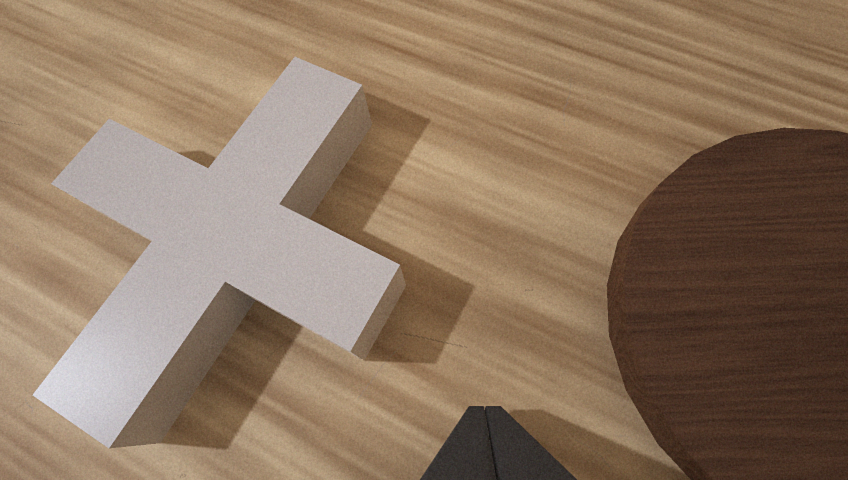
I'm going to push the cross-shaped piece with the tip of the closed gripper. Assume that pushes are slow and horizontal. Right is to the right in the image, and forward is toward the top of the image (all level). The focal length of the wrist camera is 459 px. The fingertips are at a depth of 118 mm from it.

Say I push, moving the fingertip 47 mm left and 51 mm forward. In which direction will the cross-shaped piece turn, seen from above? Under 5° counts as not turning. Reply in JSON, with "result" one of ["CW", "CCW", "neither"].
{"result": "CCW"}
